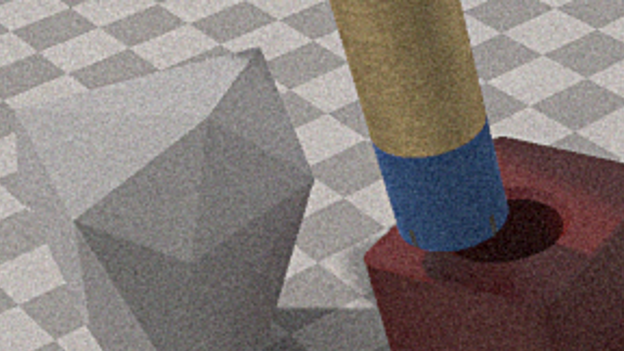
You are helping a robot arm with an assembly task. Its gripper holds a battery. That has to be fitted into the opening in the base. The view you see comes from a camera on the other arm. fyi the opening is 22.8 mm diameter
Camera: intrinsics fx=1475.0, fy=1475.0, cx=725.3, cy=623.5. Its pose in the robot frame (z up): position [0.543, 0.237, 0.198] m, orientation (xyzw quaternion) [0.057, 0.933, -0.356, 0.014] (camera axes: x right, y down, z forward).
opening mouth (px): (504, 223)
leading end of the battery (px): (453, 218)
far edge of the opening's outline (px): (497, 193)
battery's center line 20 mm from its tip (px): (428, 124)
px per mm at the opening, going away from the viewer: 2.8
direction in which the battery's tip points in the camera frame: [0.08, 0.63, 0.77]
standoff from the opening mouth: 7.2 mm
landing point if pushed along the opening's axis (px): (461, 251)
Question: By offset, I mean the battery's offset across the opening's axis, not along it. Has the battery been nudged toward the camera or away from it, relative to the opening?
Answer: Toward it
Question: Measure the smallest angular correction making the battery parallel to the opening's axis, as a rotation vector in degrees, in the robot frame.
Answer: [2, -1, 0]
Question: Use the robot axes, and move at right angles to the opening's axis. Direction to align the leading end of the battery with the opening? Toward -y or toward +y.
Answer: -y
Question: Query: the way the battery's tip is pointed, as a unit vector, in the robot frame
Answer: [-0.02, -0.04, -1.00]
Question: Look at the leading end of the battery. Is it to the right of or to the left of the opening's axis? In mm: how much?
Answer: left, 9.3 mm
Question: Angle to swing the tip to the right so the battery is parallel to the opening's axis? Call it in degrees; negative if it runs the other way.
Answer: -1
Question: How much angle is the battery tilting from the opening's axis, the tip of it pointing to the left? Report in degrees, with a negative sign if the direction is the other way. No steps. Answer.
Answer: -1
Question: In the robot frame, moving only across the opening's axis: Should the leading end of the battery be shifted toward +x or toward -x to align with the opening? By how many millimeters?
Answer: -x, 8.4 mm
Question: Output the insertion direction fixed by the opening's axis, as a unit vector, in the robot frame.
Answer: [0.00, 0.00, -1.00]
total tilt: 3°
